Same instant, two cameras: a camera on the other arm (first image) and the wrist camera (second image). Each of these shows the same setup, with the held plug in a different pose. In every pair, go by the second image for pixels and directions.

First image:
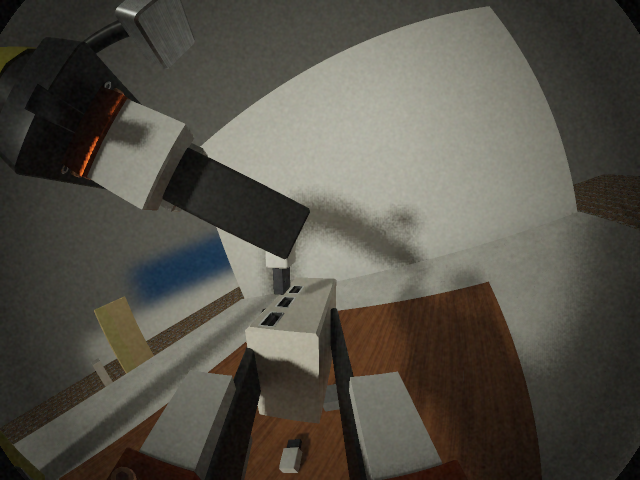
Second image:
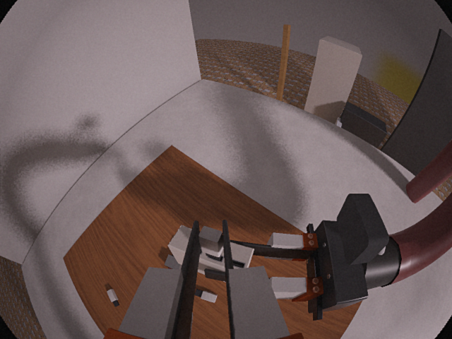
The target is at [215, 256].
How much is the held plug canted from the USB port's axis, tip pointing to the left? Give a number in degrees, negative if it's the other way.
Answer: 0
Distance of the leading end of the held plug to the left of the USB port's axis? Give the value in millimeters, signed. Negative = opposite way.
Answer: 2
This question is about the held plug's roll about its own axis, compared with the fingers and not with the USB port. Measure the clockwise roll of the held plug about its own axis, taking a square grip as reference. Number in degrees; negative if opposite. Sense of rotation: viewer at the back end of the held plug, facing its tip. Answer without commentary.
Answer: 23
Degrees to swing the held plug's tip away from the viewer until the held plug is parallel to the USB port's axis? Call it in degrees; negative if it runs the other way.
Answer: 0
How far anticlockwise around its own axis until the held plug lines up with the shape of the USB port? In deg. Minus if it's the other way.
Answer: -1
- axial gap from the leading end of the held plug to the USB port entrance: 5 mm

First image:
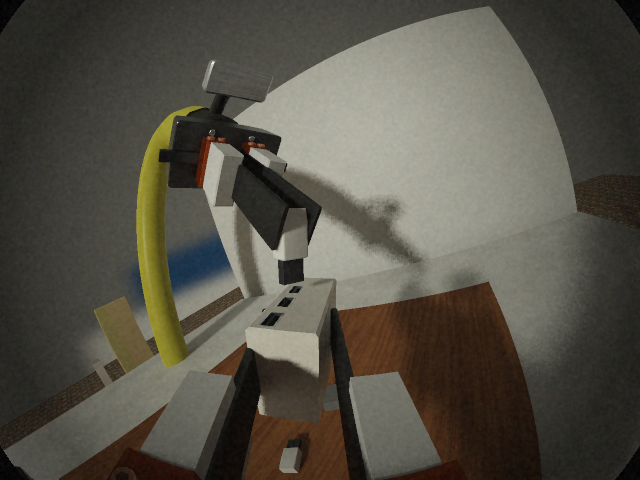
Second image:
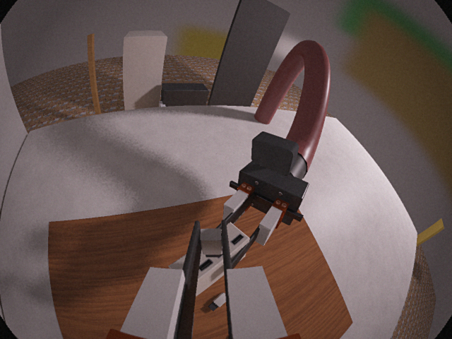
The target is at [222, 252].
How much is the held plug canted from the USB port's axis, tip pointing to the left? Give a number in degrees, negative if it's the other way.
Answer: 0
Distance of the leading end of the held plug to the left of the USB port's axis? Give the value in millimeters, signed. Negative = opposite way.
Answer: 8
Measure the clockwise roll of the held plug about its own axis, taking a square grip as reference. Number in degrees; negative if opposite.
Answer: 0
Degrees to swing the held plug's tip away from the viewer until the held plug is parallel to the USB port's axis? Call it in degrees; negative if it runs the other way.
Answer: -1
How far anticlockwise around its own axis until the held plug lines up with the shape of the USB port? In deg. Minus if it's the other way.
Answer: 40
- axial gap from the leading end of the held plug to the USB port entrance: 7 mm

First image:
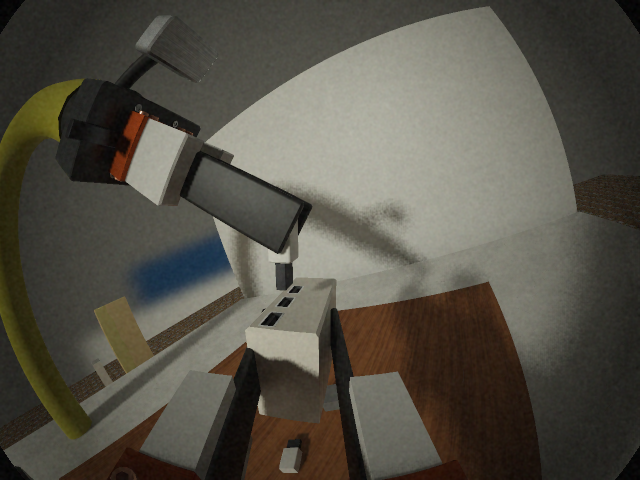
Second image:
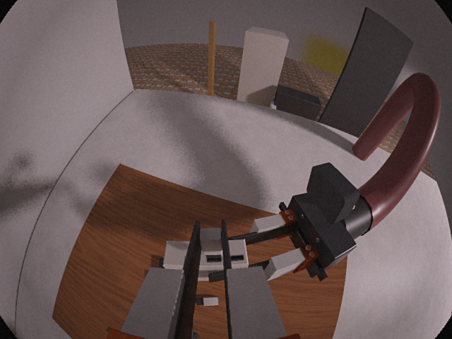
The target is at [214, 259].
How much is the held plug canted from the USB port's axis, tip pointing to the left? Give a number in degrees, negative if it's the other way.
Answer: 0
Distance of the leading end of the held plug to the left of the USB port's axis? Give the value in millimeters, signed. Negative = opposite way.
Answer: 0
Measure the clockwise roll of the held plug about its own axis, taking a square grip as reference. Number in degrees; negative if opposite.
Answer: 0
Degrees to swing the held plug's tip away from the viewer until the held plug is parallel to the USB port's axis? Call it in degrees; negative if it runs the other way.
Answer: 0
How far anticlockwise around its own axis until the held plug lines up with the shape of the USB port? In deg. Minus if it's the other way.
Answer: 0
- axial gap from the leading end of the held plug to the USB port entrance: 7 mm

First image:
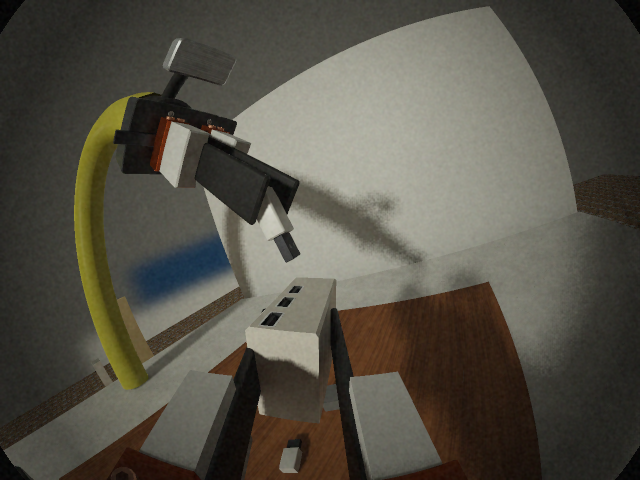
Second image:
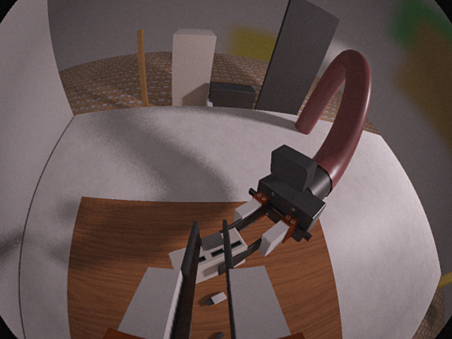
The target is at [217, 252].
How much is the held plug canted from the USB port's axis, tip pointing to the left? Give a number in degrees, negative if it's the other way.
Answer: 6
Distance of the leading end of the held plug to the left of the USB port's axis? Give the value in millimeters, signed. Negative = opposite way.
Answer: 6
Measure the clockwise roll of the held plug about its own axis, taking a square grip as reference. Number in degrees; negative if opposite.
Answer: -20
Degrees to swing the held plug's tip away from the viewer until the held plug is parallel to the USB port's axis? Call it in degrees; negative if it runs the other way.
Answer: -27
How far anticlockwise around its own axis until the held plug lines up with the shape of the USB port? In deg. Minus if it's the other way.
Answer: 2
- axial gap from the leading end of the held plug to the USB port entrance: 19 mm

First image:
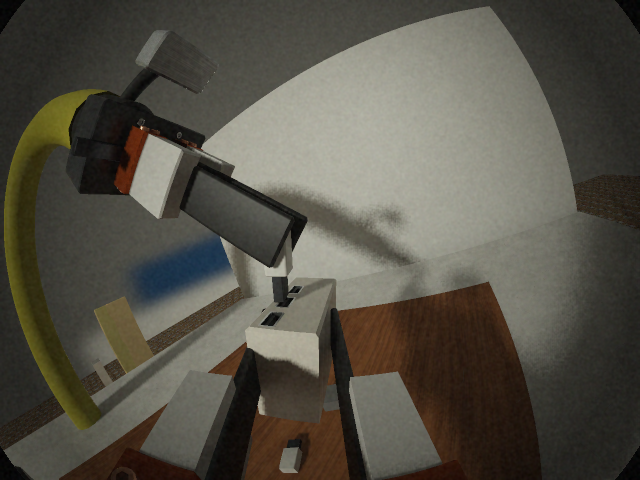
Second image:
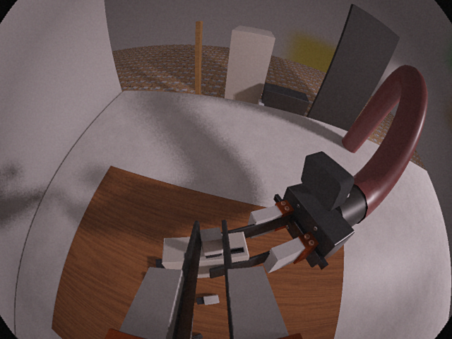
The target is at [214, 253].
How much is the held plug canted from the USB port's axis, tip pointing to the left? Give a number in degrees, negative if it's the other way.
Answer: 2
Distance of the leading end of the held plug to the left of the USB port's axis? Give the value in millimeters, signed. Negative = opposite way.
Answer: 1
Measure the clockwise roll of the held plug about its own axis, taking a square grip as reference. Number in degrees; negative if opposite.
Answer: -9
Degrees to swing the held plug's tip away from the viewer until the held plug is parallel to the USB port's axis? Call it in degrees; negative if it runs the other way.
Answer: -2
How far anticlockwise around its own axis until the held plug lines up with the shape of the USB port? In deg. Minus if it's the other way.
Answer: -5
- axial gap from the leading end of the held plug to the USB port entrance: 1 mm
